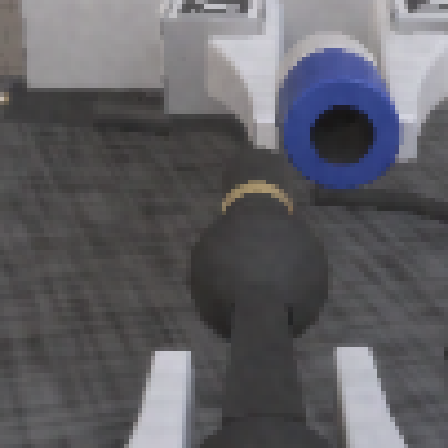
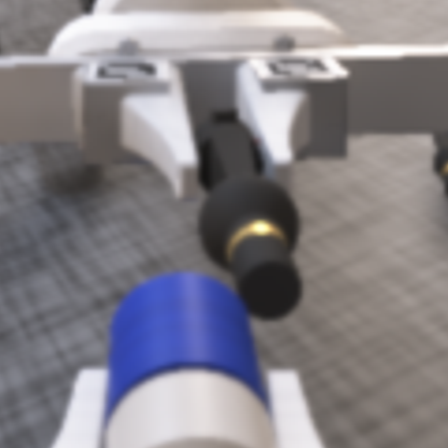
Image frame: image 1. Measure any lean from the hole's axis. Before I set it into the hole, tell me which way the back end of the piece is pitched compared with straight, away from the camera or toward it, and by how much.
Away from the camera by 8°

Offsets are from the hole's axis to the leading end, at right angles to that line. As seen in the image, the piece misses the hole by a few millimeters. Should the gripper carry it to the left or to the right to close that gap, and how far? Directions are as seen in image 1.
To the right, 11.1 mm

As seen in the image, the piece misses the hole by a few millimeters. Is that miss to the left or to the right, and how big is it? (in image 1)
To the left, 11.1 mm

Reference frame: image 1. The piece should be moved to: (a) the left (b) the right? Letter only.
b
